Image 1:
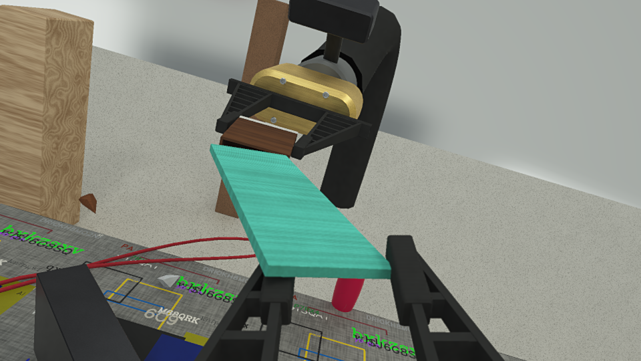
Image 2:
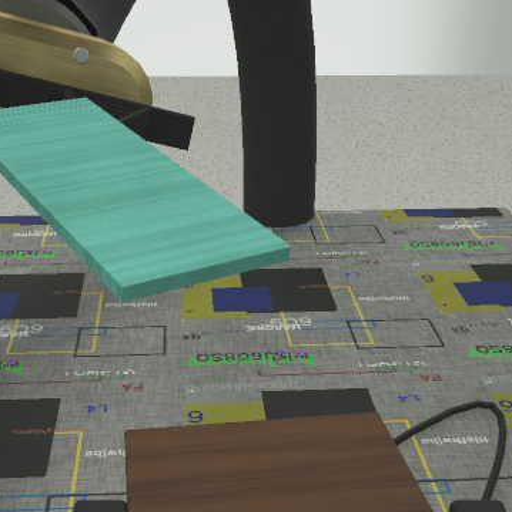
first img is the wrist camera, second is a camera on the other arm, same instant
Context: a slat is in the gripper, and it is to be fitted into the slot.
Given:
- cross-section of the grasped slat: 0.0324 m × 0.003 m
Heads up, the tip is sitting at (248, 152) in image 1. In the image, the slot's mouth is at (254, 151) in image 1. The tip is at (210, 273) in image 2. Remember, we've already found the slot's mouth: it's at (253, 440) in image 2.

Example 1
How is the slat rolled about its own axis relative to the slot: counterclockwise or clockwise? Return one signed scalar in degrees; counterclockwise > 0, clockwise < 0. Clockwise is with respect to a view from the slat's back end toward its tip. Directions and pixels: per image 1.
0

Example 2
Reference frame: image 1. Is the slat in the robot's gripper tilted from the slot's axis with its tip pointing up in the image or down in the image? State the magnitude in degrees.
1° down

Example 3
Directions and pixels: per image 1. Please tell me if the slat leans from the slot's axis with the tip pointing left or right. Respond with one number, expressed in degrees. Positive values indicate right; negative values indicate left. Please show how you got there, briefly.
Tip at (248, 152)
50 mm back along its center line: (282, 199)
If it were straight, that would be at (214, 206)
The difference has a component of 65.0 px right
At about 3.16 px/mm, that's 65.0 / 3.16 = 20.6 mm
Its back end leans asin(20.6 / 50) = 24° that way, so its tip points left
So: -24

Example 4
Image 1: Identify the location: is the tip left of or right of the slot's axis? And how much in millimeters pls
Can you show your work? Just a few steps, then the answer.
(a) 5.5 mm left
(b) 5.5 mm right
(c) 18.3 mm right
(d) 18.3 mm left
Tip at (248, 152), slot at (254, 151)
Gap along the axis ≈ 34.2 mm
Pushed straight in, it lands at (263, 130)
Its miss has a component of 10.9 px right
Scale that way ≈ 1.97 px/mm
Offset = 10.9 / 1.97 = 5.5 mm
So: b

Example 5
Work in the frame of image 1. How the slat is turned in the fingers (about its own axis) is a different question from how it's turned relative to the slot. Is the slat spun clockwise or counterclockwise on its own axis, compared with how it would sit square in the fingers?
clockwise

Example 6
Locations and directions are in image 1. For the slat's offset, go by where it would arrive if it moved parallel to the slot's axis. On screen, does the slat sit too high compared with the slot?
Yes

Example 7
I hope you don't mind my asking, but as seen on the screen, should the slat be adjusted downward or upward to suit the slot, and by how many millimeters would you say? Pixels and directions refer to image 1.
Downward, 11.5 mm
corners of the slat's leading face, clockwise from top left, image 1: (210, 143), (285, 155), (284, 161), (209, 150)
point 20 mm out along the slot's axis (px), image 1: (245, 165)
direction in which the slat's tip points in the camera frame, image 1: [-0.36, -0.35, 0.86]
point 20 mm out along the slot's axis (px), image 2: (235, 376)
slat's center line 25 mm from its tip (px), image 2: (145, 217)
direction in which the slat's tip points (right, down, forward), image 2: [0.52, 0.51, -0.69]
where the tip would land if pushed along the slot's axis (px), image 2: (237, 362)

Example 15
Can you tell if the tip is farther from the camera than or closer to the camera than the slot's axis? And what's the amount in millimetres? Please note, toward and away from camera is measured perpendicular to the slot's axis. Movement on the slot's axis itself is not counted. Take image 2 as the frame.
12.7 mm closer

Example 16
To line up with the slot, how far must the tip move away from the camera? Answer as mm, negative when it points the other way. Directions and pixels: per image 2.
+12.7
